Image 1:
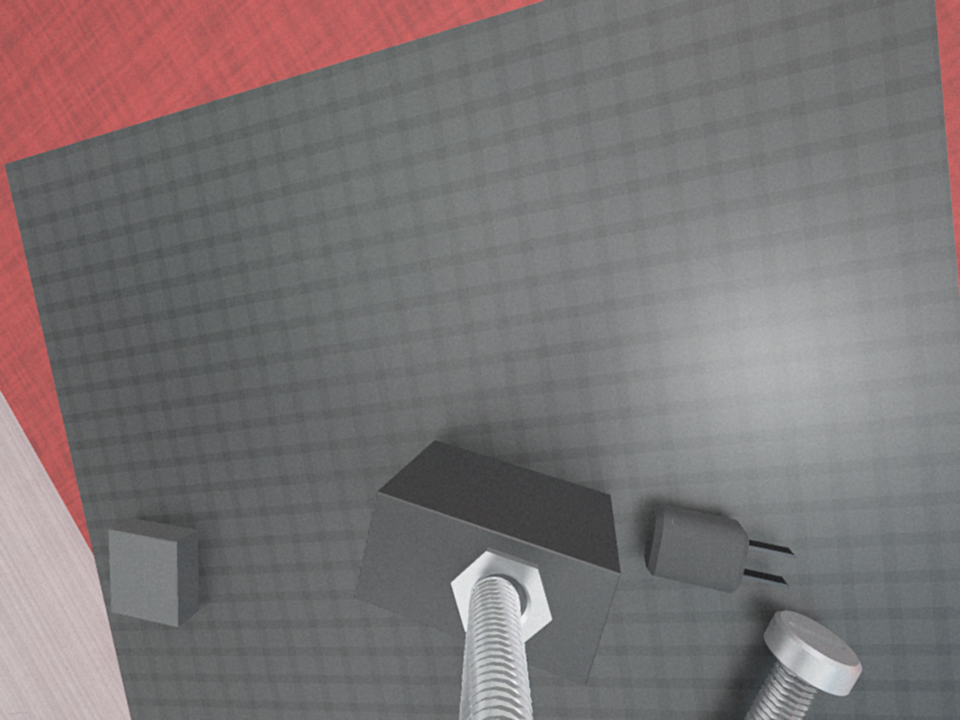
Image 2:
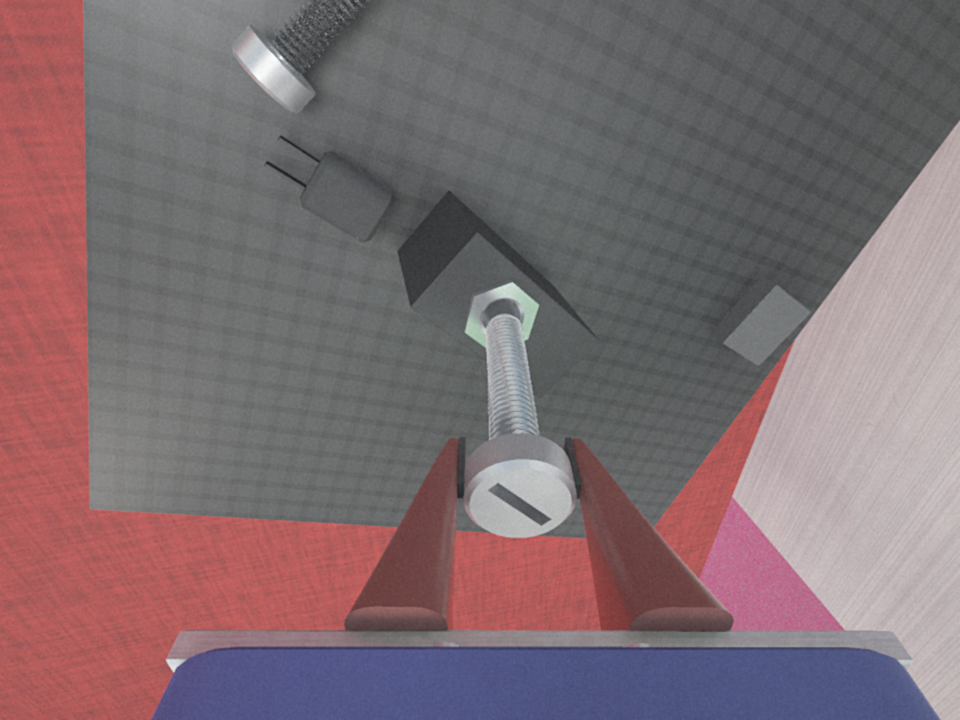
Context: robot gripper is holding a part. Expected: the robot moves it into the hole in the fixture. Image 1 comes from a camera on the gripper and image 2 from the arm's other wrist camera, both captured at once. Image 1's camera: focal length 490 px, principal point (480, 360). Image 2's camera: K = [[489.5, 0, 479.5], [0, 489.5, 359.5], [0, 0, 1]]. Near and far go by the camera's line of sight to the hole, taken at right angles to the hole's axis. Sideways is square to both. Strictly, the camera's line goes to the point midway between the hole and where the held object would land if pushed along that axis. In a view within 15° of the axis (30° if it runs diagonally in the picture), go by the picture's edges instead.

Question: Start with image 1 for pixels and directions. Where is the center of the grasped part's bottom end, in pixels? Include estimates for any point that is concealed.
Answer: (493, 600)
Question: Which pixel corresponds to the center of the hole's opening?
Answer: (500, 600)
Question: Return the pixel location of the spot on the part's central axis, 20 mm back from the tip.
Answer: (494, 636)
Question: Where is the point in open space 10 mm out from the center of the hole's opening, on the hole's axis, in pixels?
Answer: (495, 620)
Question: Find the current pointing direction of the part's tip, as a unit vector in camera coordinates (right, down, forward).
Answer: [0.02, -0.01, 1.00]
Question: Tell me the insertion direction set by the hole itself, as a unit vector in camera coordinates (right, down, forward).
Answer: [0.21, -0.11, 0.97]
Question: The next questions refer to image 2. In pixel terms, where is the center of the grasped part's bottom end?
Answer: (504, 329)
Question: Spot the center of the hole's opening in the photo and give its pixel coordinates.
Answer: (502, 318)
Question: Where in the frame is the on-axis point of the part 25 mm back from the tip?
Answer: (507, 361)
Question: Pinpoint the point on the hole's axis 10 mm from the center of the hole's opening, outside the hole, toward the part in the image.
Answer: (508, 329)
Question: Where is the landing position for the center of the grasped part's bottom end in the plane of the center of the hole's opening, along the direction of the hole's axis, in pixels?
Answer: (501, 324)
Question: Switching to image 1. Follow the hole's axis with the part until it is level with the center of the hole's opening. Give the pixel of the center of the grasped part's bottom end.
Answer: (496, 592)
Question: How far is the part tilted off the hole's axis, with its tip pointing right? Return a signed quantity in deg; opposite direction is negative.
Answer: -9
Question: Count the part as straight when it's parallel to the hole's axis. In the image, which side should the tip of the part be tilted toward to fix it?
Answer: Right
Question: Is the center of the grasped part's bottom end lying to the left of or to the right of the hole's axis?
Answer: left
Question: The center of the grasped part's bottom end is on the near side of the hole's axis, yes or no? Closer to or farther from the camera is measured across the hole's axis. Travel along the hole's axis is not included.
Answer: yes
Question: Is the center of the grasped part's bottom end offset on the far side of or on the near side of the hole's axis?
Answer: near side
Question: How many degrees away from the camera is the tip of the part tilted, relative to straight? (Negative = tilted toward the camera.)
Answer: 9°
